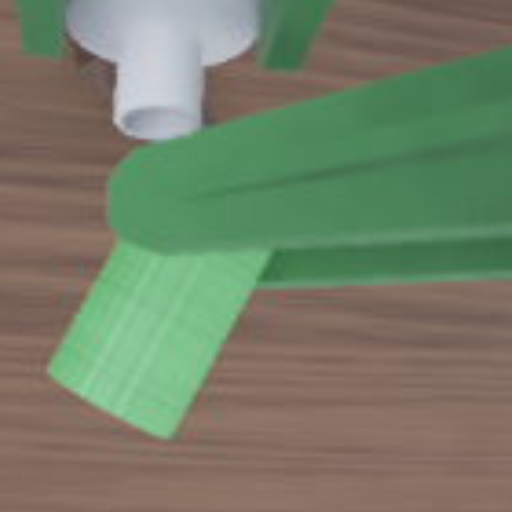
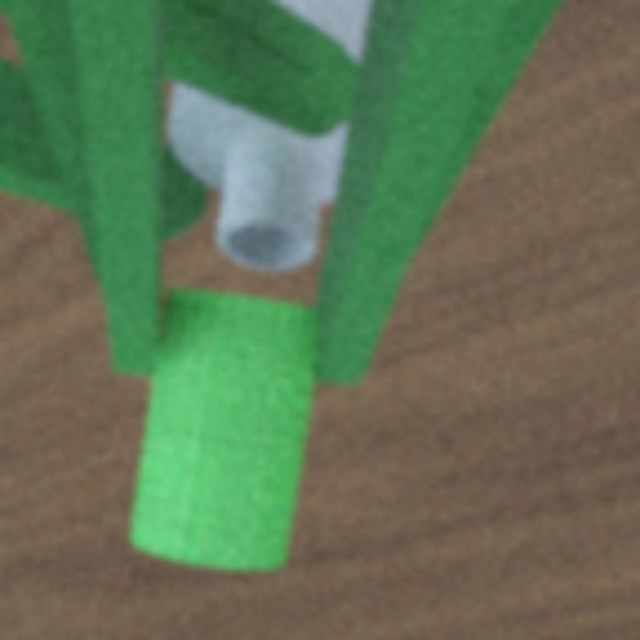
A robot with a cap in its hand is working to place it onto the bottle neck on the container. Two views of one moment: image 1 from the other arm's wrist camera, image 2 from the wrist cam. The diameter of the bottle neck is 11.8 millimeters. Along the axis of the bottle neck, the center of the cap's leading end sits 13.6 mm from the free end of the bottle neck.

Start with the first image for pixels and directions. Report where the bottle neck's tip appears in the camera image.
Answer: (157, 123)
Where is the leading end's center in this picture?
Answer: (219, 202)
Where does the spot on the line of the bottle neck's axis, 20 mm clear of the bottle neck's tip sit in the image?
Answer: (151, 264)
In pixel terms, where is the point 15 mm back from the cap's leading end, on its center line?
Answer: (161, 307)
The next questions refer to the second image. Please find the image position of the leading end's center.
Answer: (246, 297)
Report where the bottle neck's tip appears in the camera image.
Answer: (266, 245)
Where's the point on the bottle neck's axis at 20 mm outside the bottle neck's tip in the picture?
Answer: (249, 391)
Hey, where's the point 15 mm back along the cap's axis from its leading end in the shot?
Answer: (226, 430)
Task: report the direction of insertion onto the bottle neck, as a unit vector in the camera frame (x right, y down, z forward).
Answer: [0.12, -0.96, 0.27]
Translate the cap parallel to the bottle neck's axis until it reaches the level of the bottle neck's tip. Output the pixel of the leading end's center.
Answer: (258, 196)
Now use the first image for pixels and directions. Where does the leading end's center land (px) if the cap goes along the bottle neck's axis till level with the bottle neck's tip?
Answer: (221, 105)
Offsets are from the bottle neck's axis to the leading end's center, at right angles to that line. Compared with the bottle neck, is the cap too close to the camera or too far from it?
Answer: Too close
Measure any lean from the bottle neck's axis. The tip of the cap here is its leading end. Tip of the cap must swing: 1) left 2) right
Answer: 1
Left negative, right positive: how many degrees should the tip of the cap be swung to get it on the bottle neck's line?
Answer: -27°
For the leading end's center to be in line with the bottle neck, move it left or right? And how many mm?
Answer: Left, 8.3 mm
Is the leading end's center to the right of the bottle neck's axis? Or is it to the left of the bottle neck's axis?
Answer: Right
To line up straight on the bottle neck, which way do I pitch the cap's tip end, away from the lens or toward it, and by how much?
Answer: Away from the lens, 14°
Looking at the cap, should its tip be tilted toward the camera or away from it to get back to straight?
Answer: away
